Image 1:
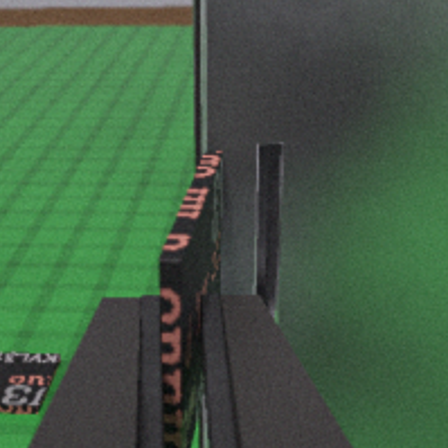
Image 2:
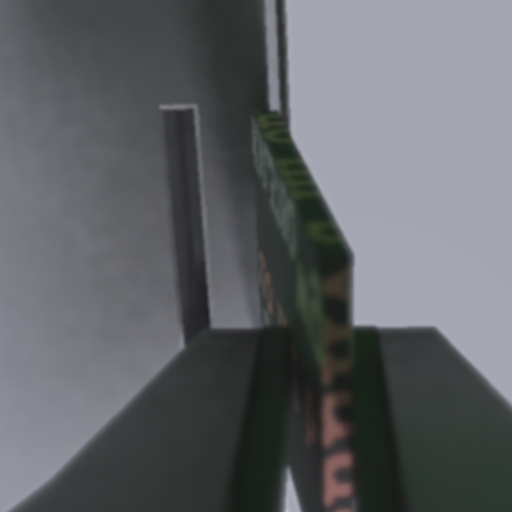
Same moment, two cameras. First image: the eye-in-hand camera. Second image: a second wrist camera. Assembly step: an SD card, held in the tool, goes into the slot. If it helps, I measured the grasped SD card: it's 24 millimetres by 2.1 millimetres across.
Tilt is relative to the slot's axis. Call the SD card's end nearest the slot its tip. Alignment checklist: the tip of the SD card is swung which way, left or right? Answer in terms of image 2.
left

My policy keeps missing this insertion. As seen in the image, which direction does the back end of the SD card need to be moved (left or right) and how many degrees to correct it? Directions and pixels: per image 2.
Left, 9.6 degrees

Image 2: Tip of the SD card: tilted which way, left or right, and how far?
9.6° to the left

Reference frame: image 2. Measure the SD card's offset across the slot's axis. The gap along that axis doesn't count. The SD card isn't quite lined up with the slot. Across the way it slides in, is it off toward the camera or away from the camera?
toward

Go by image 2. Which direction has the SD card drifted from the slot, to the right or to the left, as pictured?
It has drifted to the right.

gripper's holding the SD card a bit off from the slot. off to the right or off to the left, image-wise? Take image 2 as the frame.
to the right

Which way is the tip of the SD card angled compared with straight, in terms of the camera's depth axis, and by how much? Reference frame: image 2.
Away from the camera, 2.4°
